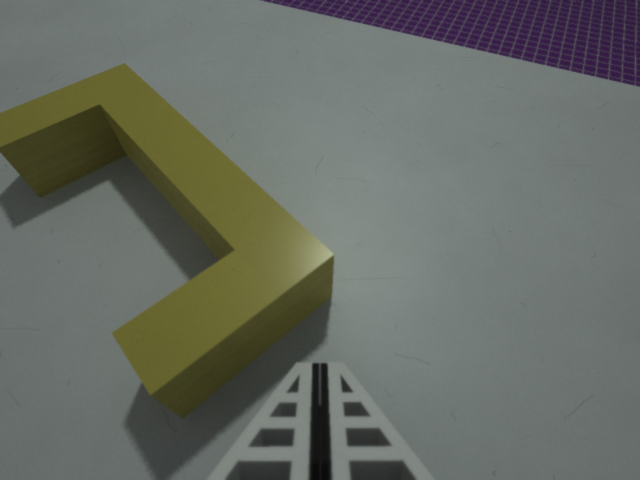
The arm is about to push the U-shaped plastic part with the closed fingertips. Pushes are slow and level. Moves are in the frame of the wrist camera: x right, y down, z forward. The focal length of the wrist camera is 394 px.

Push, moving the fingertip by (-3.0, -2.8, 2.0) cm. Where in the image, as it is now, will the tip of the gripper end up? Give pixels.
(232, 270)

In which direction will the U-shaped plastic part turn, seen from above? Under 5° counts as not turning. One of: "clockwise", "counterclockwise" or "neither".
neither
